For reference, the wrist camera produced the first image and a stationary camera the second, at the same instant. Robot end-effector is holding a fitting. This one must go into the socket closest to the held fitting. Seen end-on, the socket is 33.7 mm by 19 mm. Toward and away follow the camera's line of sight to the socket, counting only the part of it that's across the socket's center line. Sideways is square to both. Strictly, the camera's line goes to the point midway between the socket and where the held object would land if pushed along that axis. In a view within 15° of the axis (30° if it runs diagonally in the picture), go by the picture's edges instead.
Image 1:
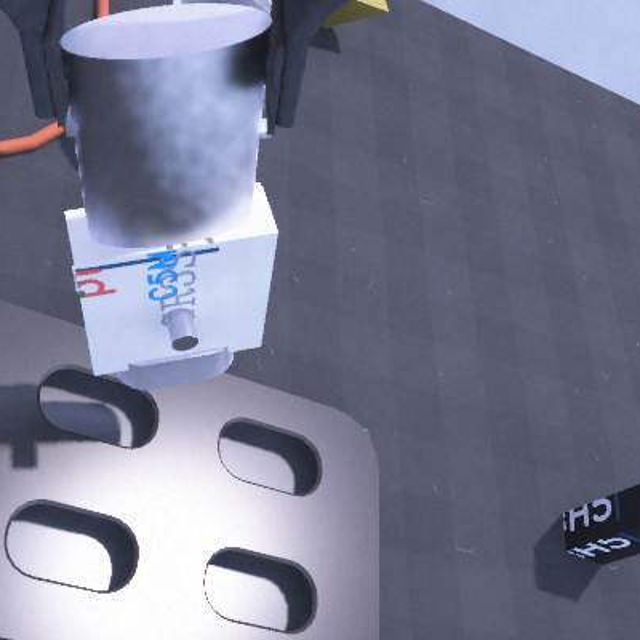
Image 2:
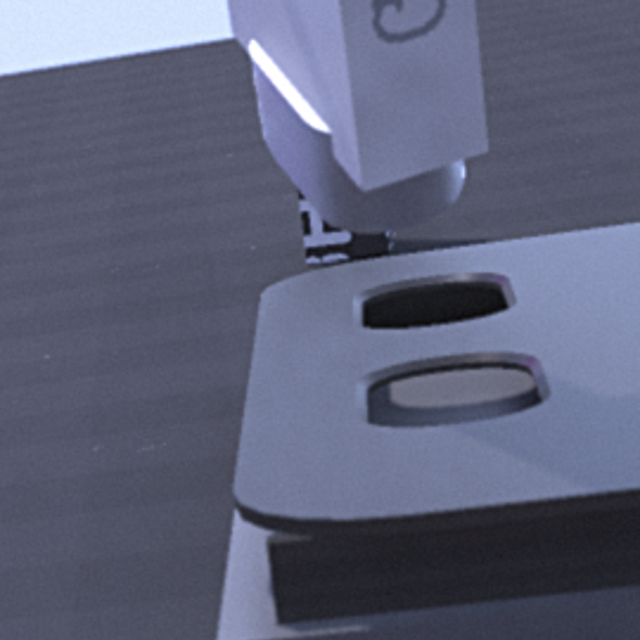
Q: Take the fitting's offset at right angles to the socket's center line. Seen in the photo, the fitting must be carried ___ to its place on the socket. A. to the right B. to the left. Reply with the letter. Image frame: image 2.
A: A
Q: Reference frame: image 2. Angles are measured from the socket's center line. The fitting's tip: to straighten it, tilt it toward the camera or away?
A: Toward, by 23°.
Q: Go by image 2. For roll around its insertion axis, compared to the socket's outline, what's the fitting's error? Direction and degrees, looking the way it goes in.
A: Counterclockwise 18°
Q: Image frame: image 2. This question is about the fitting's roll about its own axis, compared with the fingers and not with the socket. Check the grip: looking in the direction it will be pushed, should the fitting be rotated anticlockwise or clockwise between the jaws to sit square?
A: It should be rotated clockwise between the jaws.
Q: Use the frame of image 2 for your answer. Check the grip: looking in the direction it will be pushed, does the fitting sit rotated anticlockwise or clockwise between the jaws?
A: It sits rotated anticlockwise between the jaws.
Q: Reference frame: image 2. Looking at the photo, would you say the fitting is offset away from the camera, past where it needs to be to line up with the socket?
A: Yes
